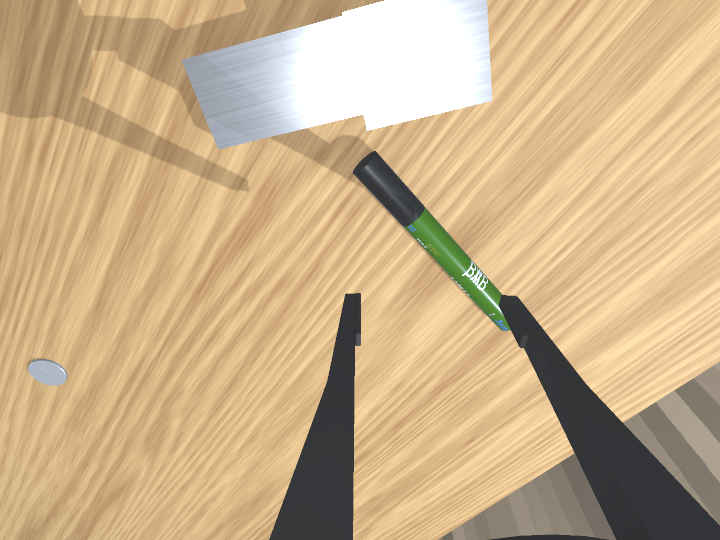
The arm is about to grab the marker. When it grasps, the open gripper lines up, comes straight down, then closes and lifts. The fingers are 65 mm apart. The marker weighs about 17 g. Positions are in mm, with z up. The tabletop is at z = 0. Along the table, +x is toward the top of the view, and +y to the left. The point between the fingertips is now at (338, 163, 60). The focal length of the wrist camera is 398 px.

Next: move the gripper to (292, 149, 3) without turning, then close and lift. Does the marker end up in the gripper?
No

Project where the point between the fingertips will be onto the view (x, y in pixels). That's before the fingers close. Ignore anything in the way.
(431, 306)

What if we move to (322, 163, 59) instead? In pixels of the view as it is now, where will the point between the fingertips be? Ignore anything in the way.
(427, 326)

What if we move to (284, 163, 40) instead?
(416, 356)

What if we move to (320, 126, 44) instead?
(492, 310)

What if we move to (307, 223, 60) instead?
(306, 349)

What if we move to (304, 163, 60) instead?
(424, 353)

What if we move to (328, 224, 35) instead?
(307, 287)

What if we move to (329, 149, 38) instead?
(448, 290)

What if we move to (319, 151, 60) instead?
(451, 330)
